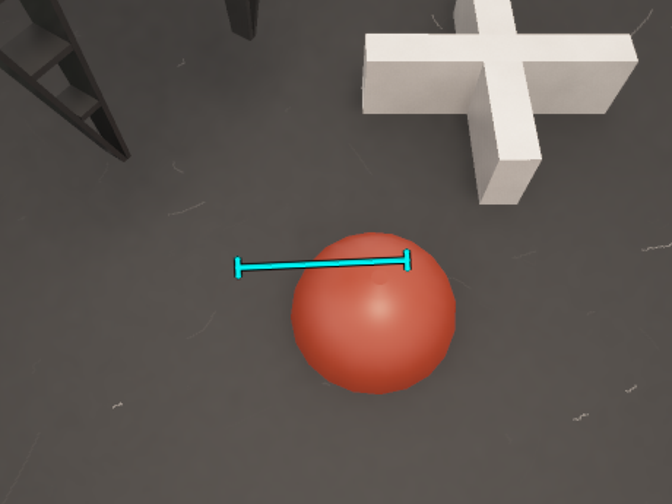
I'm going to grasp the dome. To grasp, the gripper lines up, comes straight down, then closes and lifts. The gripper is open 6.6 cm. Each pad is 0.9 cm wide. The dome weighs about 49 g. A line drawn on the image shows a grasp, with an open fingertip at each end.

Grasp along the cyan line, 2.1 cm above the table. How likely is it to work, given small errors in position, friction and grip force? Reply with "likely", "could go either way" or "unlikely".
unlikely
